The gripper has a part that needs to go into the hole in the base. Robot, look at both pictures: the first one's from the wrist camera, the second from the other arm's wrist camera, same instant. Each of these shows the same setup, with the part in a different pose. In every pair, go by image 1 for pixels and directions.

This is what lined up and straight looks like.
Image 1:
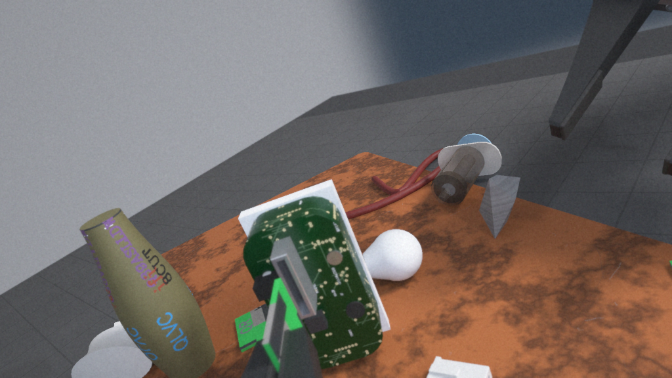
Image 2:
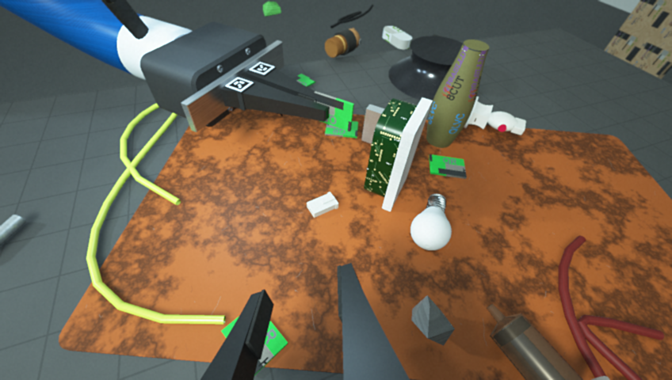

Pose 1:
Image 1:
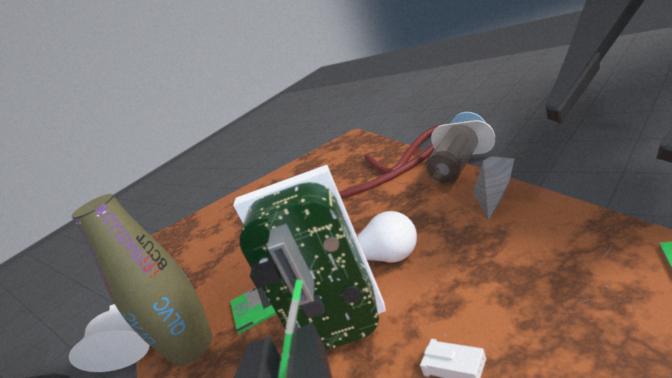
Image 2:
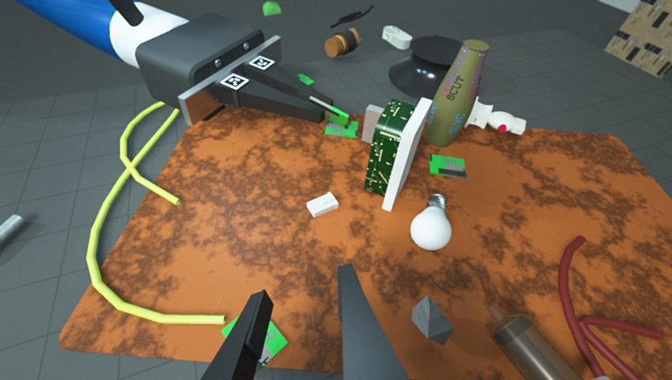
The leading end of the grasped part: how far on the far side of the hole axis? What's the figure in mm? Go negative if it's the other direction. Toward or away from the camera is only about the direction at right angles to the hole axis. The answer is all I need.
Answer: +5
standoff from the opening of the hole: 14 mm

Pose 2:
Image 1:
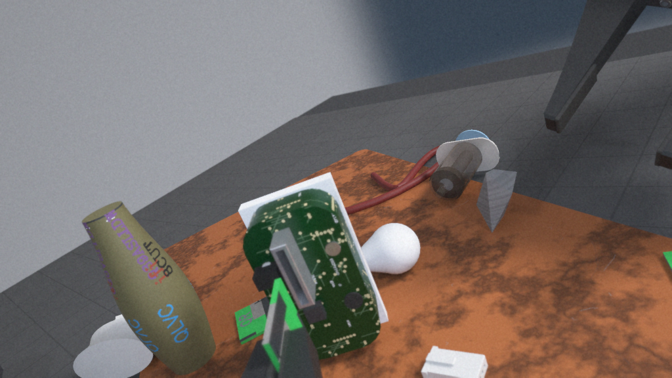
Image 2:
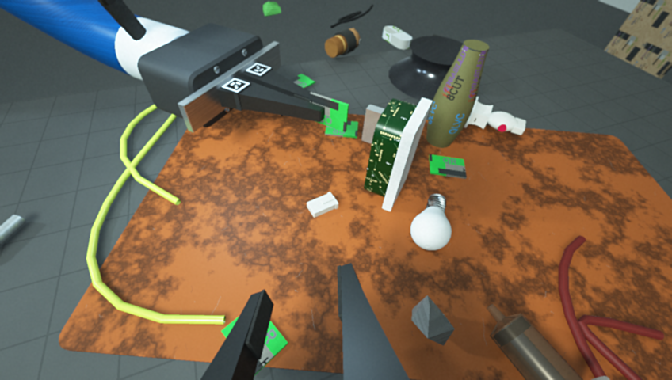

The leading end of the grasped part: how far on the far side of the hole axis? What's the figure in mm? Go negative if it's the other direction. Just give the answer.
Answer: +2
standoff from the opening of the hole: 15 mm
